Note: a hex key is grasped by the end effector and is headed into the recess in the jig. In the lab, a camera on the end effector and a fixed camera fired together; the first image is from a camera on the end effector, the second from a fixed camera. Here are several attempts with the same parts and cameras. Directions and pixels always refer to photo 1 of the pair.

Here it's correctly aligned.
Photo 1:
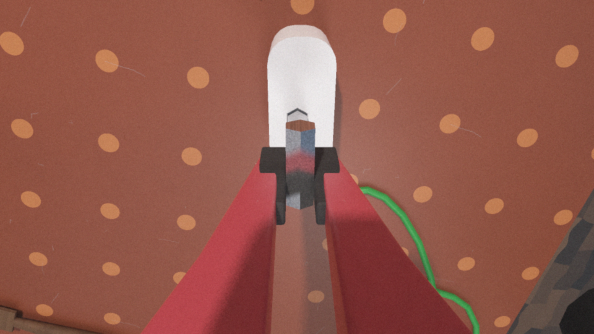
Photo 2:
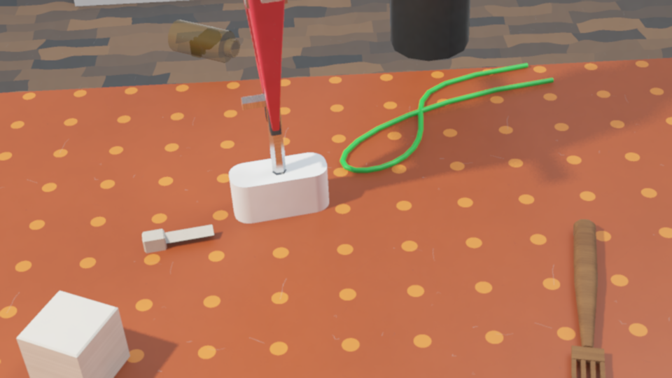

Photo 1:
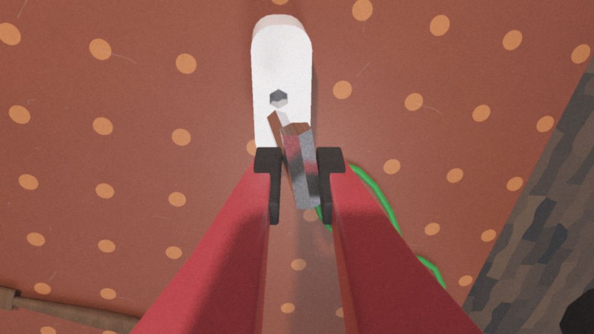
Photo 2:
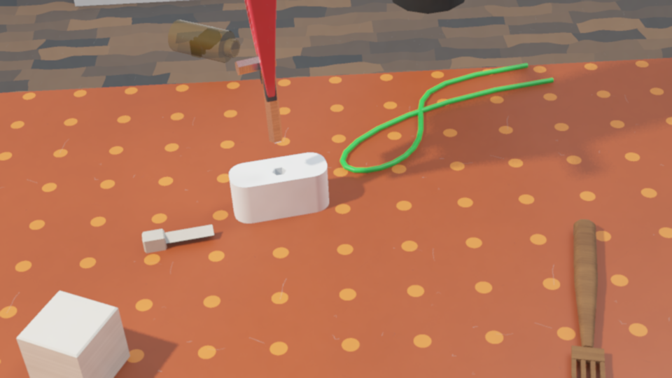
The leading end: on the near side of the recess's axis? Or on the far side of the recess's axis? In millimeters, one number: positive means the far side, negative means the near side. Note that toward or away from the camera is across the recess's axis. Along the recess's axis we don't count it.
-0.4

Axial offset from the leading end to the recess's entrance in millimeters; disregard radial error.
26.9 mm
